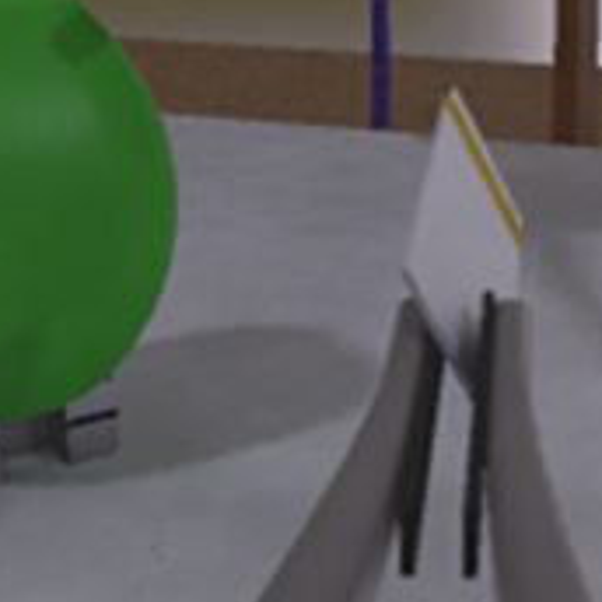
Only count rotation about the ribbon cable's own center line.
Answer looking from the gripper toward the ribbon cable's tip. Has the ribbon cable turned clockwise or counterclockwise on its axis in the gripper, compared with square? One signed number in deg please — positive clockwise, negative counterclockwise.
-27

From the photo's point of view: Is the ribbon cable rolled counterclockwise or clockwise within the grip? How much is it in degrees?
27 deg counterclockwise

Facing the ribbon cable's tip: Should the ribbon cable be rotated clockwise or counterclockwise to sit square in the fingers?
counterclockwise

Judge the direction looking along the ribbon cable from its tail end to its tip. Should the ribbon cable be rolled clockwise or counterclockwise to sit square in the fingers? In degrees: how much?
27 deg clockwise

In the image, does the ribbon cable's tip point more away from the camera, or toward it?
away
